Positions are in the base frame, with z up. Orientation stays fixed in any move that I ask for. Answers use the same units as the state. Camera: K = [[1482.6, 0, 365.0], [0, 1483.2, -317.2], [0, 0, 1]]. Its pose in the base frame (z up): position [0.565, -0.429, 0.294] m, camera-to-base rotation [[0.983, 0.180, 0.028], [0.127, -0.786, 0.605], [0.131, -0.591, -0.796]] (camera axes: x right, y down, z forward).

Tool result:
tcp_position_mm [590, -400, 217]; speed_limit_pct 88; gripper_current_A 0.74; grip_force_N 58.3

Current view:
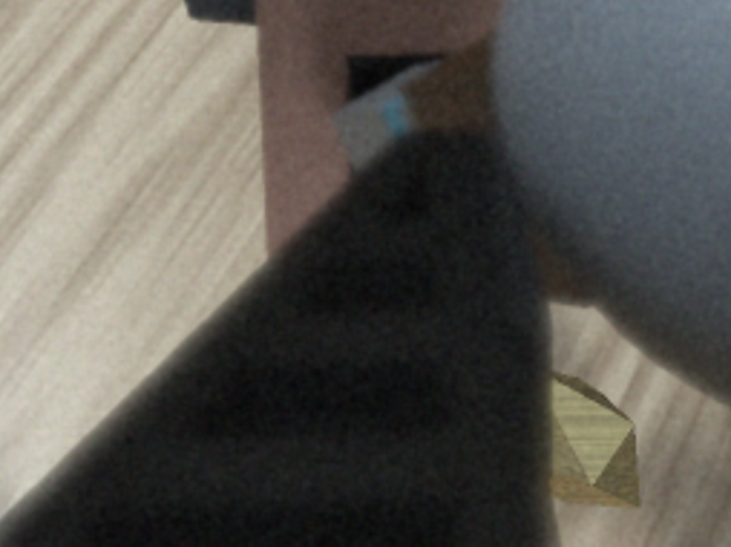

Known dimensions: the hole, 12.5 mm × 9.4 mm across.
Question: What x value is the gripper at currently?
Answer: 590
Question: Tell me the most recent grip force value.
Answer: 58.3 N
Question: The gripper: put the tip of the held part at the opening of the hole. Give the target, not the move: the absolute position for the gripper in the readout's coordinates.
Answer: [590, -397, 214]
